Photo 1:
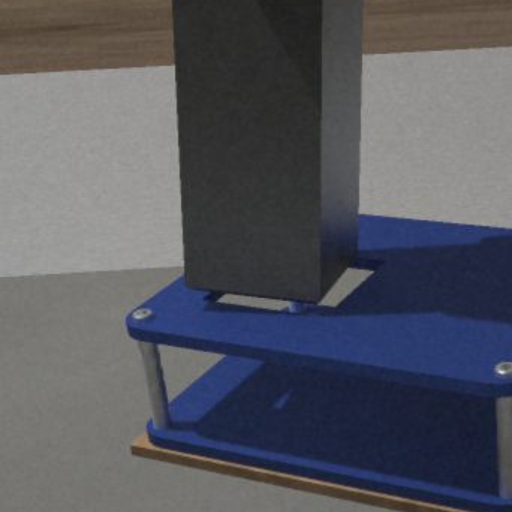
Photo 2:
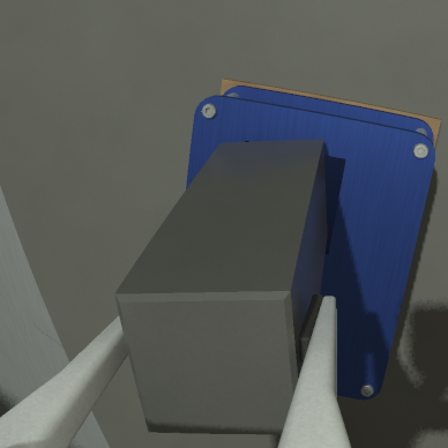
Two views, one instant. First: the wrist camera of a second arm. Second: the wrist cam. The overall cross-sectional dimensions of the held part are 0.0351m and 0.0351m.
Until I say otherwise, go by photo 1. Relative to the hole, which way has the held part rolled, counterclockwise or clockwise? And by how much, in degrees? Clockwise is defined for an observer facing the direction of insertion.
counterclockwise, 11 deg
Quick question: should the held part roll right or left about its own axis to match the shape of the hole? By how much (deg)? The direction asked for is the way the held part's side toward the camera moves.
left, 11 deg
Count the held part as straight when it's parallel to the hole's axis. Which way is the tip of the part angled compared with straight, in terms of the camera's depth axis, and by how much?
Toward the camera, 2°
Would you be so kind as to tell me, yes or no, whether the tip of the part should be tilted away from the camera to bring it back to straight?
Yes
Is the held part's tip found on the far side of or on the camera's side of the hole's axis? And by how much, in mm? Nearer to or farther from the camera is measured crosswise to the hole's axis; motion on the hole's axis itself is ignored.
camera's side, 1.8 mm
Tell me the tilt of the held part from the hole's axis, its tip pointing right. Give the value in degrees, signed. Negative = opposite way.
-6
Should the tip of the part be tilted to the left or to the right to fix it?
The tip should be tilted to the right.
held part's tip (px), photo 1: [274, 274]
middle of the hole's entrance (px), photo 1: [295, 279]
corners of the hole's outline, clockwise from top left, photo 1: [201, 299], [270, 247], [386, 260], [323, 316]
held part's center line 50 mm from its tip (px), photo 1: [272, 77]
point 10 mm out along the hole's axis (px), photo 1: [291, 243]
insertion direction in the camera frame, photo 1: [0.09, 0.86, 0.50]
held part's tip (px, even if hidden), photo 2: [275, 188]
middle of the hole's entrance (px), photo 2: [287, 198]
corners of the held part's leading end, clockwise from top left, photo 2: [224, 145], [320, 141], [324, 231], [233, 233]
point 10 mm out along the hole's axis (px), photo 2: [281, 206]
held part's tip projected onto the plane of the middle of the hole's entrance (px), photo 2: [276, 186]
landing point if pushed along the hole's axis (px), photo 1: [275, 284]
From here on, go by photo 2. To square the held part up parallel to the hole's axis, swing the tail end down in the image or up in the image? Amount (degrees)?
up, 5 deg
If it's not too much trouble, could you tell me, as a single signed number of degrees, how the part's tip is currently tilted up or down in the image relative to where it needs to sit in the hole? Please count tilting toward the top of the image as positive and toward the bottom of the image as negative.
+5°
